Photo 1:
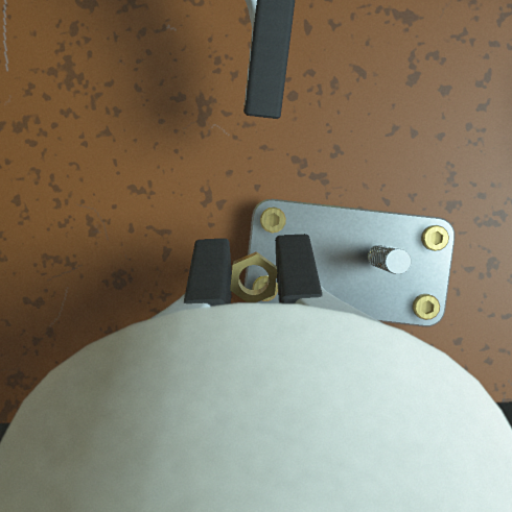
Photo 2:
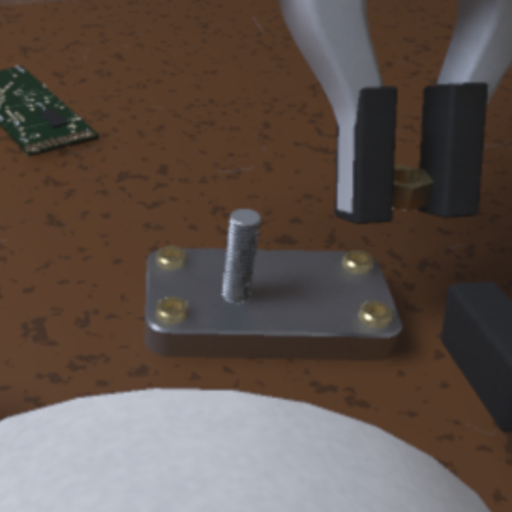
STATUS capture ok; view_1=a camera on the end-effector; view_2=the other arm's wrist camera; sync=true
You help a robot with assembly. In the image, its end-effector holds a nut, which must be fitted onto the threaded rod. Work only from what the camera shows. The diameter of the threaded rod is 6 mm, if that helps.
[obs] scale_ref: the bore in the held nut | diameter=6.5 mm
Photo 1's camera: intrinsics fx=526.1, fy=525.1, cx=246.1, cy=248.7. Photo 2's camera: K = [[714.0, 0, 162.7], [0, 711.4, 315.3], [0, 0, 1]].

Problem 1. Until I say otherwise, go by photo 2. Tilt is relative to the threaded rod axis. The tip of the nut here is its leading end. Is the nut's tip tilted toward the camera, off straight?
Yes.
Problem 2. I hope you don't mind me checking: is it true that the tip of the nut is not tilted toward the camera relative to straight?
No
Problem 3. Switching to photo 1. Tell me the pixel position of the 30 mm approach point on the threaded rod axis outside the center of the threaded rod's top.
[445, 274]
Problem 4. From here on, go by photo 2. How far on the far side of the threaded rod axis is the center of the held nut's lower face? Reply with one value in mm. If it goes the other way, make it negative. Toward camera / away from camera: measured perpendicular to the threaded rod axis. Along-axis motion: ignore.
15
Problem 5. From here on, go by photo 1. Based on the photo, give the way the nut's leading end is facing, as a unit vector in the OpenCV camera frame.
[0.01, -0.13, 0.99]
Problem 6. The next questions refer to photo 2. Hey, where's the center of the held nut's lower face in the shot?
[399, 199]
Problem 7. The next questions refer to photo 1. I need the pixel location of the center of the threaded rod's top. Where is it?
[398, 261]
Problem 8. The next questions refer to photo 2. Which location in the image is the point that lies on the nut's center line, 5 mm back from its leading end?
[404, 176]
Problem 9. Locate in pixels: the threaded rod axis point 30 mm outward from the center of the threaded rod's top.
[264, 64]
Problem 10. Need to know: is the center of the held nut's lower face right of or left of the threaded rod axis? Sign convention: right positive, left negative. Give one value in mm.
29
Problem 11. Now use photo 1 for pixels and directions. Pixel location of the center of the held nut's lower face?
[253, 275]
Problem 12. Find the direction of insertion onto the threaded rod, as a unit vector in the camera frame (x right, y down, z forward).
[0.03, -0.05, 1.00]
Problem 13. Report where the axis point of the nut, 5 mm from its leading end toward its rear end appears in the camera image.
[253, 279]
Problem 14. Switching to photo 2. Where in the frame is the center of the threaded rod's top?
[245, 216]
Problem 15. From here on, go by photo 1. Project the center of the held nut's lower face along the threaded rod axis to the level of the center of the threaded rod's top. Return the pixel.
[253, 275]
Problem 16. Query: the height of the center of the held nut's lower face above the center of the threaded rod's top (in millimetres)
1 mm
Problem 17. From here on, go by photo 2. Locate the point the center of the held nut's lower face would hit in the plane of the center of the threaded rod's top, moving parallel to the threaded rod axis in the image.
[398, 201]
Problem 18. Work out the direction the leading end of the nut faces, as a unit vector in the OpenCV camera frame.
[0.00, 0.80, 0.60]
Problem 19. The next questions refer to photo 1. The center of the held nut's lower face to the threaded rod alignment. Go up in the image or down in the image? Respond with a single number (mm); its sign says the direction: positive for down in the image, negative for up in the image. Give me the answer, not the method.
-3
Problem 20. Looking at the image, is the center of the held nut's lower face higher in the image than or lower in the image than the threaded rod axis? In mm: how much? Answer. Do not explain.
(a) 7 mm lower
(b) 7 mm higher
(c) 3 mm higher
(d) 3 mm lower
d
